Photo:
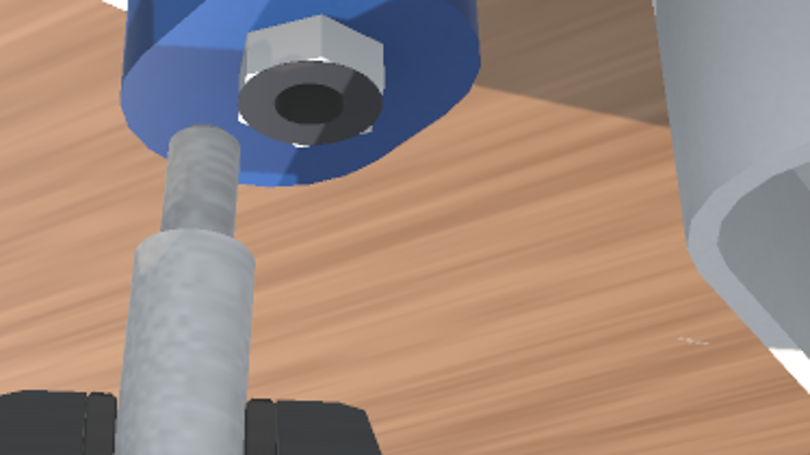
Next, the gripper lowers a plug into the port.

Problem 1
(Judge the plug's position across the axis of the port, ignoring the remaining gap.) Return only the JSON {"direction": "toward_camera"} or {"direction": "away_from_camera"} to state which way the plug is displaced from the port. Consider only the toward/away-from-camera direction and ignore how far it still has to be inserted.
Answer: {"direction": "toward_camera"}
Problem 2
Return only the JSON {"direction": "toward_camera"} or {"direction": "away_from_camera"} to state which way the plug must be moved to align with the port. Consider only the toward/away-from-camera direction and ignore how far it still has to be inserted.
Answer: {"direction": "away_from_camera"}
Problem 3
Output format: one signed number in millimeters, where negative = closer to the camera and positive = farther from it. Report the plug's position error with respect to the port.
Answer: -3.0
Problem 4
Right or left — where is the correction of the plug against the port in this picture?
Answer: Right
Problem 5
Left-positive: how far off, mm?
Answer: 8.1 mm
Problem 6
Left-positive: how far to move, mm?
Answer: -8.1 mm
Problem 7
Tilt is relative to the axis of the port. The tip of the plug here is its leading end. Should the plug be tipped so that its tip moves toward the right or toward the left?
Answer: Its tip should move toward the left.
